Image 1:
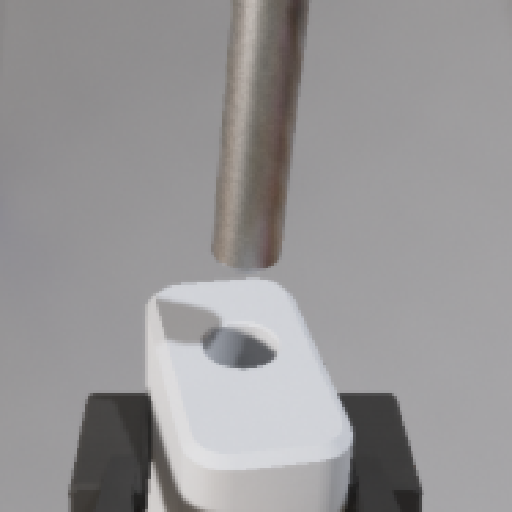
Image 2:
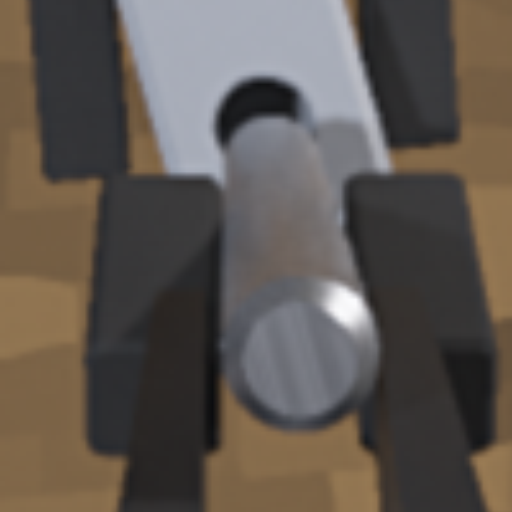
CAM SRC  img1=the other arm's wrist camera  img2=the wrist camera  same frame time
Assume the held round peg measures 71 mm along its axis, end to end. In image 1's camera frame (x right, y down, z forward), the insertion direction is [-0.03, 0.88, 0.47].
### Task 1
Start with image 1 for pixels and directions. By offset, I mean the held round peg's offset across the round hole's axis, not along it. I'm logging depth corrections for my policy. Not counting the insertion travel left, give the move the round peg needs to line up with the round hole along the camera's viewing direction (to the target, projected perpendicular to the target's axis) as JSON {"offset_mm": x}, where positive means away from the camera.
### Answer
{"offset_mm": -1.8}

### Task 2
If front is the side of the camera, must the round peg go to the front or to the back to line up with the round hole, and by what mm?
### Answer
To the front, 1.8 mm.

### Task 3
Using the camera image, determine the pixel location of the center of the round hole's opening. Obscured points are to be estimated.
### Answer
[240, 344]

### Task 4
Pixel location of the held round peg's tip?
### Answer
[245, 259]

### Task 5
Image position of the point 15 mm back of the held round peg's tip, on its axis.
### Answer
[257, 136]

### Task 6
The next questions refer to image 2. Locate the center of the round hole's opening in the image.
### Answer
[263, 127]

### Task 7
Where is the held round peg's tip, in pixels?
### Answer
[271, 164]

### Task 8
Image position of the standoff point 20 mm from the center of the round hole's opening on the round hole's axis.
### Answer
[280, 157]

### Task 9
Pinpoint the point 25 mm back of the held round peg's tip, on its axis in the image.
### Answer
[278, 212]

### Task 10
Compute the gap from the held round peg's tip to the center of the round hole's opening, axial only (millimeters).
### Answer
10.0 mm

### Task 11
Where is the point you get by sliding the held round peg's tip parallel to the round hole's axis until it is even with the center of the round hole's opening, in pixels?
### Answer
[264, 148]

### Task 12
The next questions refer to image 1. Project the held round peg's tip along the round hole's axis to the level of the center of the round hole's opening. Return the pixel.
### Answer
[241, 335]
